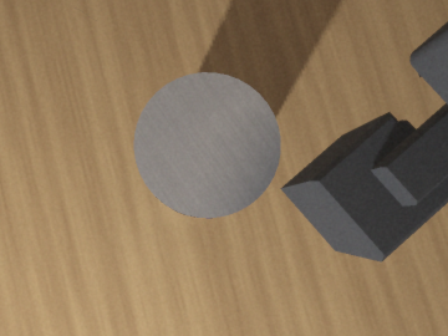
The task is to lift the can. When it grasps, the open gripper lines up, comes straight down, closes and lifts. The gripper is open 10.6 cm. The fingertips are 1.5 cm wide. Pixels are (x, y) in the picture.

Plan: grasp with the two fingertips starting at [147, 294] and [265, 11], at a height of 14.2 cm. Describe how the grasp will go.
The fingers miss it, and close on air.
